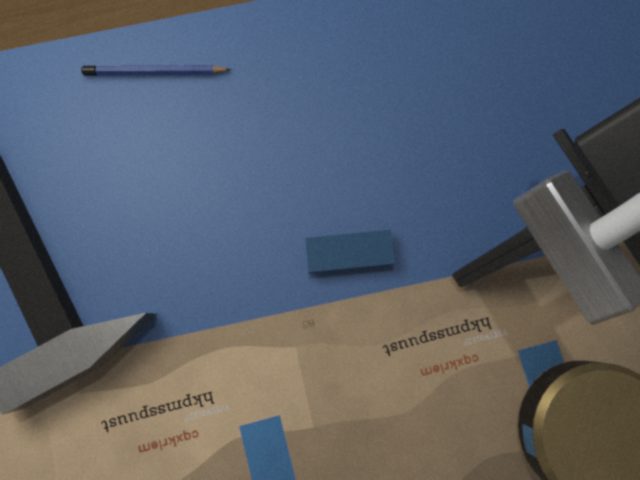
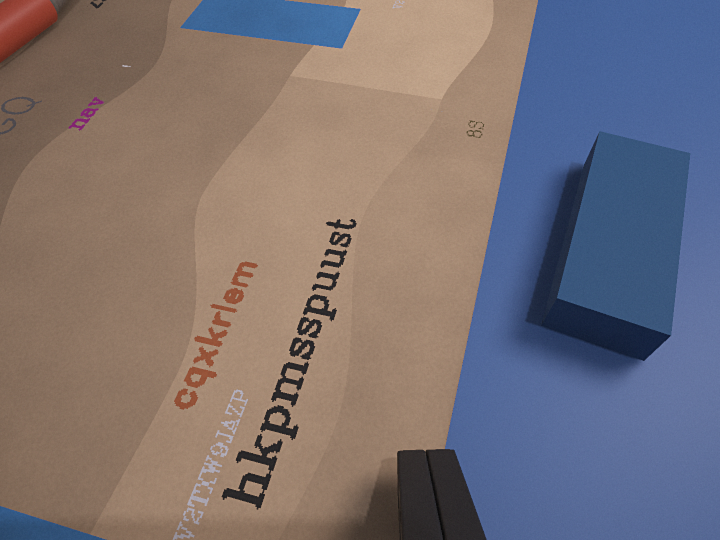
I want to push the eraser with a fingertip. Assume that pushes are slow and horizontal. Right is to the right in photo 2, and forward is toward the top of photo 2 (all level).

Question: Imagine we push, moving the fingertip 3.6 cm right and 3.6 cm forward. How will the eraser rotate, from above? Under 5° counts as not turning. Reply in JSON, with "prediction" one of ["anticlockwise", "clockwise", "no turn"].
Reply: {"prediction": "no turn"}
